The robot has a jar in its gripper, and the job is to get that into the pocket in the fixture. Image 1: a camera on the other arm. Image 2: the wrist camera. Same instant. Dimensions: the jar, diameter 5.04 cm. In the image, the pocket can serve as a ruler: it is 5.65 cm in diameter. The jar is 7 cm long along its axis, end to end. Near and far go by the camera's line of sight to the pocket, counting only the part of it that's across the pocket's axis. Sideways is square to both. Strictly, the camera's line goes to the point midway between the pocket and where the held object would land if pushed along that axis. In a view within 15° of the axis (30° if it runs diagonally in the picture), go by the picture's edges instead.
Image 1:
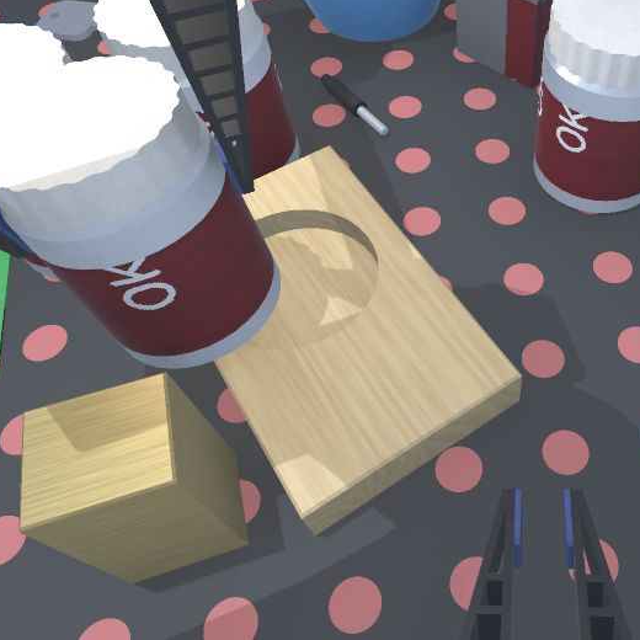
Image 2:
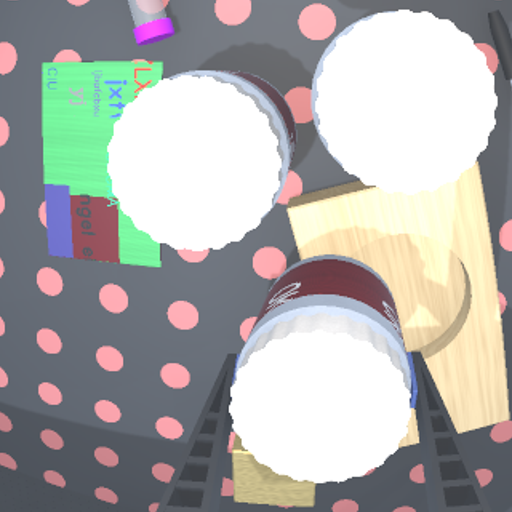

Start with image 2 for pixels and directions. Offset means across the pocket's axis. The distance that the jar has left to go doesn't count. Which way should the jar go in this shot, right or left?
It should go right.
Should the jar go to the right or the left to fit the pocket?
It should go to the right.
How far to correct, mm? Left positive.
-28.0 mm
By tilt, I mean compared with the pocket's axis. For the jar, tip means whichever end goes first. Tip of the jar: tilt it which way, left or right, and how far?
2° to the left
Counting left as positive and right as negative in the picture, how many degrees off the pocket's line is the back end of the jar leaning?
2°
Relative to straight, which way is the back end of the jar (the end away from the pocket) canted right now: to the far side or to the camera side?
Camera side
